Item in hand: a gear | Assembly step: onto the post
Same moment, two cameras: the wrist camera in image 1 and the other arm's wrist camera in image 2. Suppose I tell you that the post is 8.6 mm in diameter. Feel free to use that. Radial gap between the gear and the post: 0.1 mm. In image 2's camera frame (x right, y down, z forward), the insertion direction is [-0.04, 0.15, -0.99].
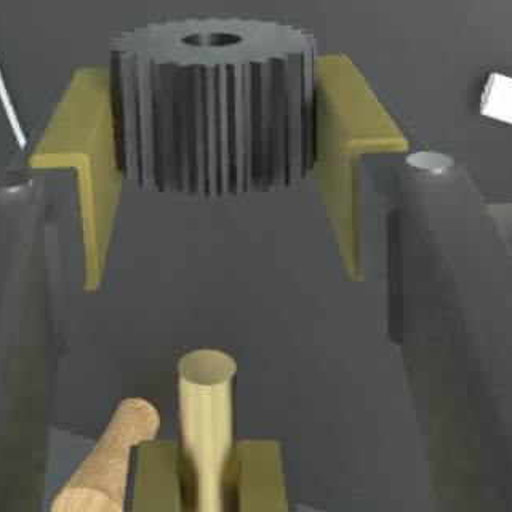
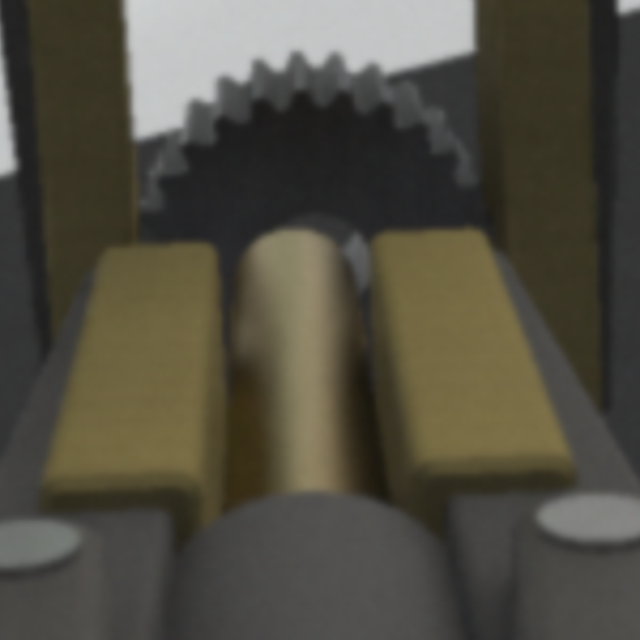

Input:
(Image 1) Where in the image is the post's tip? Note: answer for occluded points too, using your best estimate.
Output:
(206, 367)

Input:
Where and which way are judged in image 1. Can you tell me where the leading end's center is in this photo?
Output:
(214, 156)

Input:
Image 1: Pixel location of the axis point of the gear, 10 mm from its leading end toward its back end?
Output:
(212, 91)

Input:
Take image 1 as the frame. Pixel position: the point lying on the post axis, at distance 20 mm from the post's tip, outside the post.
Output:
(203, 240)

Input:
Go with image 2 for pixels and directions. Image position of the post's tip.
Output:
(294, 290)

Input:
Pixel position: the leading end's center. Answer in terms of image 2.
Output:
(315, 266)

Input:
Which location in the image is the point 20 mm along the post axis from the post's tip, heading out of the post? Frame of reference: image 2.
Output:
(290, 218)

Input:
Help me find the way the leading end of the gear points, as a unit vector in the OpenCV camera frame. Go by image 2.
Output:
[-0.04, 0.15, -0.99]

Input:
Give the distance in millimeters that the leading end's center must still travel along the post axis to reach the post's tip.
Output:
30 mm

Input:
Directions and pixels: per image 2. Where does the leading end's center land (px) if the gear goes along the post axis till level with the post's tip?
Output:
(326, 383)

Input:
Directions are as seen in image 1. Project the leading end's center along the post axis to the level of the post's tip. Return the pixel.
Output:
(218, 340)

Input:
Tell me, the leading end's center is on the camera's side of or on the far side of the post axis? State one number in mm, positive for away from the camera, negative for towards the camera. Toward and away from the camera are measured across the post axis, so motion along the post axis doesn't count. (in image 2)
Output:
7

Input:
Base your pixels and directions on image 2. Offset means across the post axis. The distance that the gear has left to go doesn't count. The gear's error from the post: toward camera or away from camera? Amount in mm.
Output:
Away from camera, 7 mm.

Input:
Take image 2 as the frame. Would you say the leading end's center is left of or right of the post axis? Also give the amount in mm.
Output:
2 mm right

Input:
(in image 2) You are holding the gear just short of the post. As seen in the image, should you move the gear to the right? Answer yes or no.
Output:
No

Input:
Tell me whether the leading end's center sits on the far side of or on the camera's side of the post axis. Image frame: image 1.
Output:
far side

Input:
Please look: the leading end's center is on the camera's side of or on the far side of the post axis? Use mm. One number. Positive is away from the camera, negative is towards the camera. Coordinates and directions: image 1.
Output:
7
